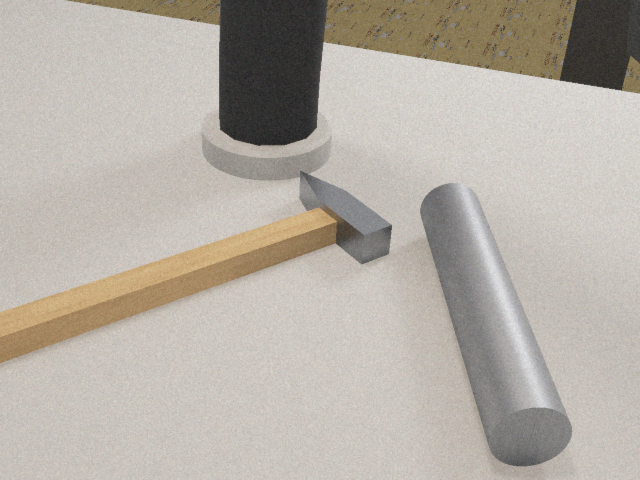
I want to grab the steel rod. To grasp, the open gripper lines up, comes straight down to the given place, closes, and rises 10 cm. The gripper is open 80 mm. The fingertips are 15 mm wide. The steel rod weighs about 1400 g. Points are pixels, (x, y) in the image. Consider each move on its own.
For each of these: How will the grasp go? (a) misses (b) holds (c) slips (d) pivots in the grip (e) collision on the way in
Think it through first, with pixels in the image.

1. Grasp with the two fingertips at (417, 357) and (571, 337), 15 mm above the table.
Way in: clear.
The fingers overlap it by 20 mm from their tips.
Width at the pads: 38 mm
Once gripped, the pads press on it about 10° from head-on.
Weight: about 1400 g
Center of mass: (483, 303), 30 mm horizontally from the middle of where it's gripped
That's more twist than the pads can resist.
Answer: d

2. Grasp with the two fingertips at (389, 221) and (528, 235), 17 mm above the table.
Way in: a finger hits the hammer at (389, 223).
Answer: e
